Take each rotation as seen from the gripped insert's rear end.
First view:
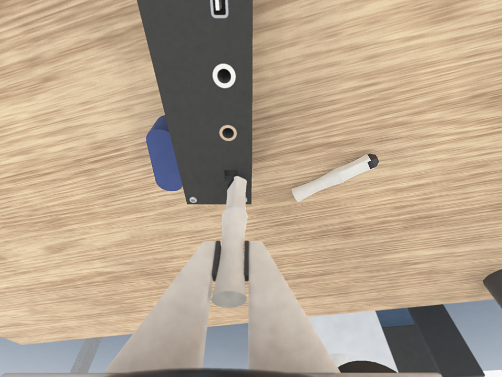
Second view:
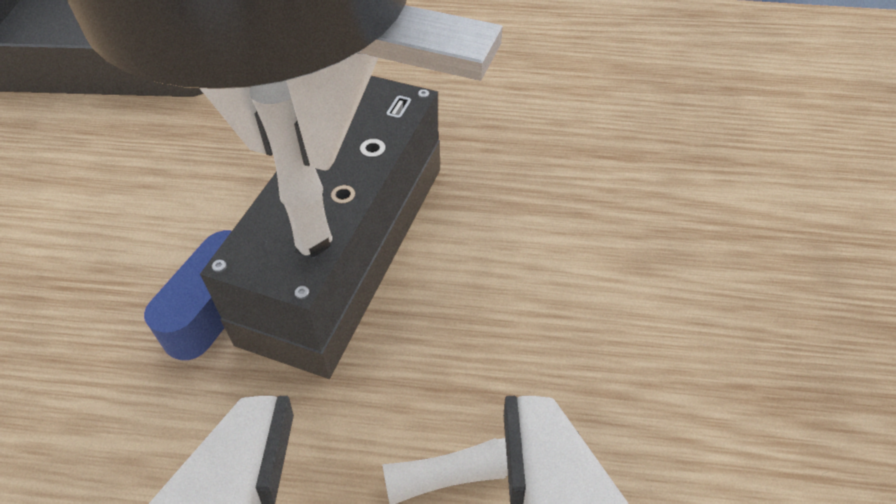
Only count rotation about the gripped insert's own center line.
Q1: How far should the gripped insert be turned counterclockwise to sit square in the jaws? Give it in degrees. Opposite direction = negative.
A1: 29.8
